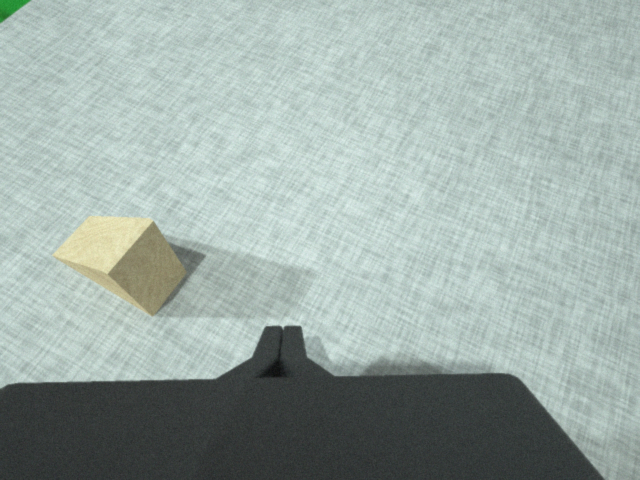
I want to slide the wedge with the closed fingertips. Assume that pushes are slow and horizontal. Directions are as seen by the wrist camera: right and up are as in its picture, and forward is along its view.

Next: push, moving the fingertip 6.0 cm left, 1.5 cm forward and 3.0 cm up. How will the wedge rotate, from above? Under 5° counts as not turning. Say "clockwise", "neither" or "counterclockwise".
neither

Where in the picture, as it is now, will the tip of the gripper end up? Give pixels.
(129, 255)

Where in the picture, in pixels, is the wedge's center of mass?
(121, 258)

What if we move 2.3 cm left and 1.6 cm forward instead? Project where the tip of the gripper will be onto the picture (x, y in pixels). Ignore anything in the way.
(225, 334)

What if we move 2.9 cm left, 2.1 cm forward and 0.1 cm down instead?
(214, 334)
